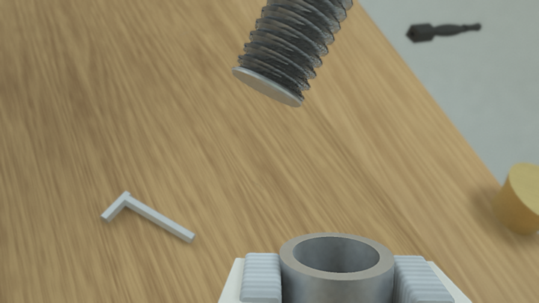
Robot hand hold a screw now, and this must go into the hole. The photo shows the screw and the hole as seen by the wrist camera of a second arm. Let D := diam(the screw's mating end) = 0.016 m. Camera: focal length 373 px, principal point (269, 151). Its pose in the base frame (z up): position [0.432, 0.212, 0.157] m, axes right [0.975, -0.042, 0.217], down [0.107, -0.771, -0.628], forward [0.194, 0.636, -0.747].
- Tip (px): (265, 90)
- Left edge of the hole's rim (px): (292, 251)
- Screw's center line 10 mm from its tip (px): (288, 45)
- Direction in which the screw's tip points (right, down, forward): [-0.45, 0.89, 0.02]
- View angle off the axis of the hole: 66°
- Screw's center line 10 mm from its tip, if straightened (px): (264, 38)
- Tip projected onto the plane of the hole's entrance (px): (267, 244)
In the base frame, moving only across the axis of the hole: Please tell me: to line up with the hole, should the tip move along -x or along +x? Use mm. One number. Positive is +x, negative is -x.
12
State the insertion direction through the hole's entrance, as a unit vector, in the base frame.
[0.14, -0.67, -0.73]
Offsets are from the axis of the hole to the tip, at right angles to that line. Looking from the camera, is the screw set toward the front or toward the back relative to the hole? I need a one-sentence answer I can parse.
It is set toward the back.
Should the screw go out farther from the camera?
No
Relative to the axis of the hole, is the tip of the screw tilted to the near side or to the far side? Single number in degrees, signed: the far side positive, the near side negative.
-10
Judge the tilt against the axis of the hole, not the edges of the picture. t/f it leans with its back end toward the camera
false
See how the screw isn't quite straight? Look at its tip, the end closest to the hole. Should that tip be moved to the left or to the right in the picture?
Right
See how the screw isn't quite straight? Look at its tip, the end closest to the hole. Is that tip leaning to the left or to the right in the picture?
Left
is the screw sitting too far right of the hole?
no
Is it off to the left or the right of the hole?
left
